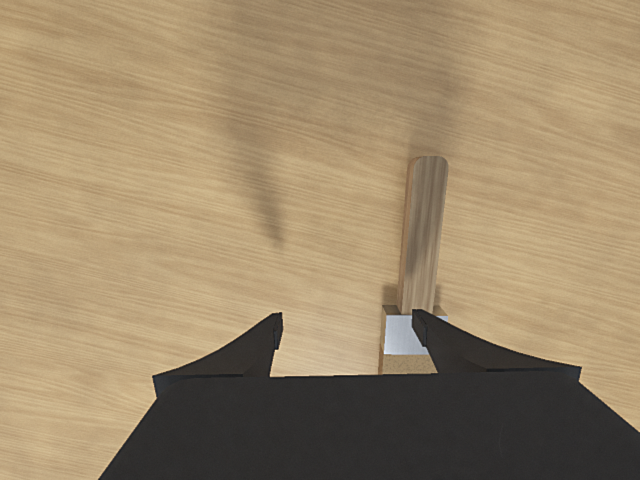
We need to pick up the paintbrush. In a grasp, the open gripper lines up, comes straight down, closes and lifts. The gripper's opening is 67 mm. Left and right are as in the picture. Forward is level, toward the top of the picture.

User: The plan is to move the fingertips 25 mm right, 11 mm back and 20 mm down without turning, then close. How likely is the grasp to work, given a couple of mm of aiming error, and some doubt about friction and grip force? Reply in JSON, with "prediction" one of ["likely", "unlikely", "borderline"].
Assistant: {"prediction": "borderline"}
